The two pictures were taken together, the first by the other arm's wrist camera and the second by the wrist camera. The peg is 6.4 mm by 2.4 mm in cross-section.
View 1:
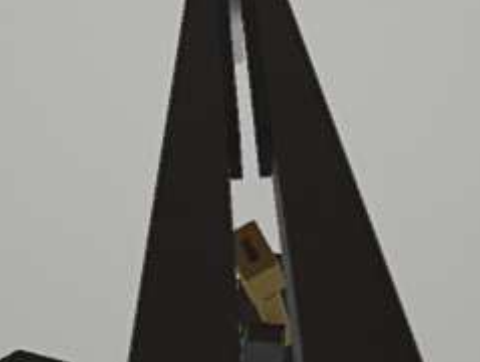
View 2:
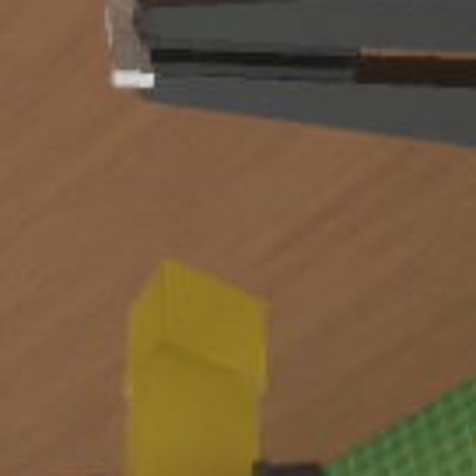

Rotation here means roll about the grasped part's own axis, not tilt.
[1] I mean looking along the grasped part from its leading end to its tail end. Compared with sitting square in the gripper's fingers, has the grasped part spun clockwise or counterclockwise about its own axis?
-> counterclockwise

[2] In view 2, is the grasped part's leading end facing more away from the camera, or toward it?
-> away

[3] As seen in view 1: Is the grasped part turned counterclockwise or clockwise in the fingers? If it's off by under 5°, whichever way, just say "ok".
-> counterclockwise

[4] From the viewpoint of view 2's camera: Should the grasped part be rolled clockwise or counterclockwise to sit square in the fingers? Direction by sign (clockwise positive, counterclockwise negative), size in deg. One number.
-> -32
